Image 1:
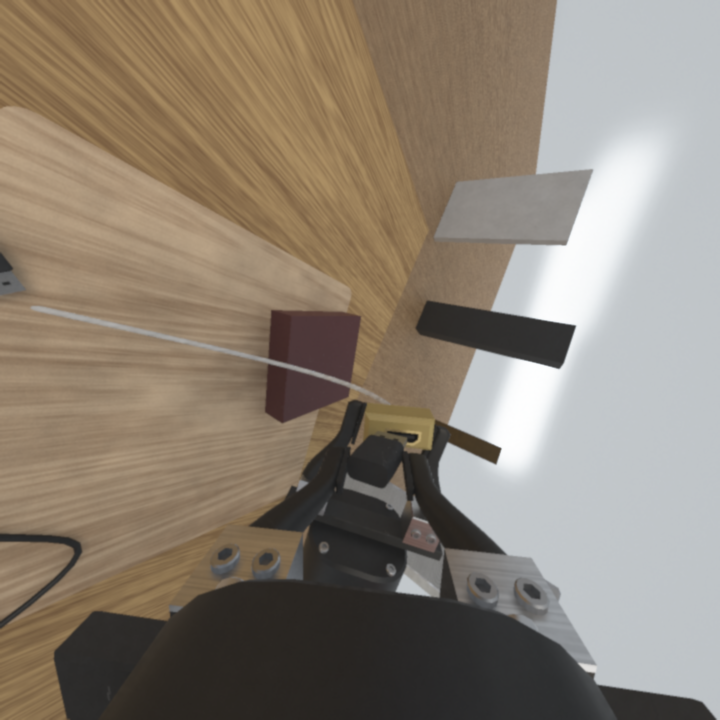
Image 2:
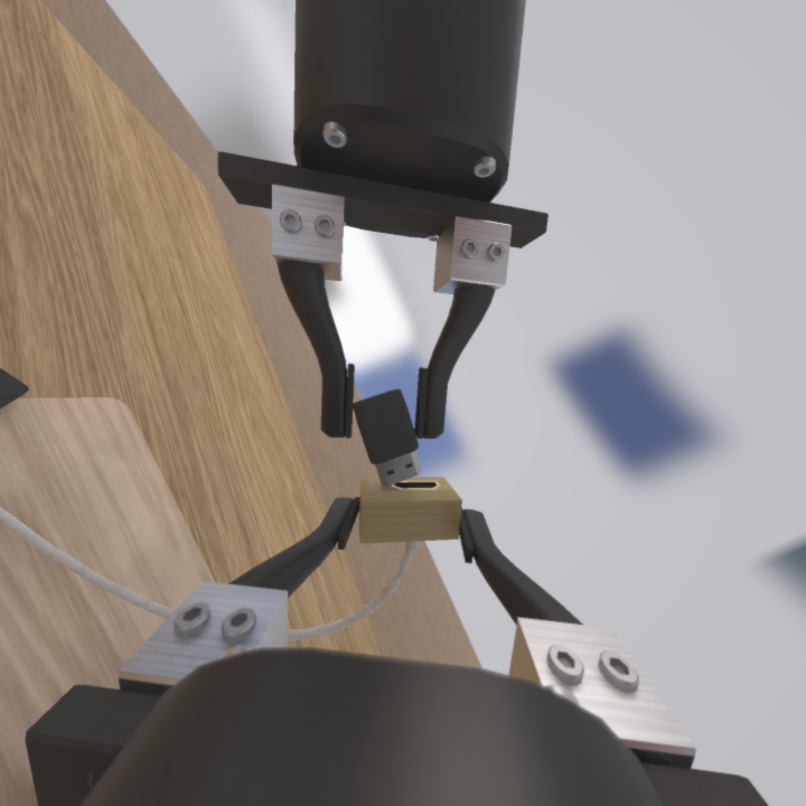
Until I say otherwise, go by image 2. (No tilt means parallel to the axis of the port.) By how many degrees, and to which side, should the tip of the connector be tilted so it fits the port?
20° to the left

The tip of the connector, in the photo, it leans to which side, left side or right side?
right

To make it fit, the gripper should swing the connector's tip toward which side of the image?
Left

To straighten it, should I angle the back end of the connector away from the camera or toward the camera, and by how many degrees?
Away from the camera, 5 degrees

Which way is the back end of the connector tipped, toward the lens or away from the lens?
Toward the lens

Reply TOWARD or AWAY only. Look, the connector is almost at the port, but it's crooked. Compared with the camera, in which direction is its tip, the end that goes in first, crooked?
AWAY

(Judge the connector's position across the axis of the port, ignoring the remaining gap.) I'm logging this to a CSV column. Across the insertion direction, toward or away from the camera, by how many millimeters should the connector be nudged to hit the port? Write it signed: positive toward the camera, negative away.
-1.0

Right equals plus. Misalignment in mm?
-4.7 mm
